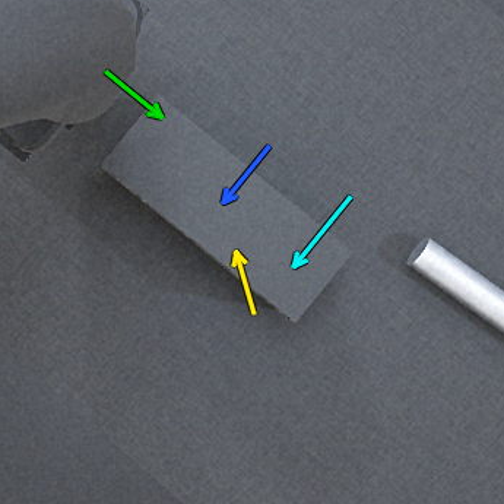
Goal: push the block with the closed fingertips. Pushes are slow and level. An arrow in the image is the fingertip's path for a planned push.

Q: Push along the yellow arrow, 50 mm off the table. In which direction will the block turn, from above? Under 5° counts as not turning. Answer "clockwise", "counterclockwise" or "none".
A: counterclockwise
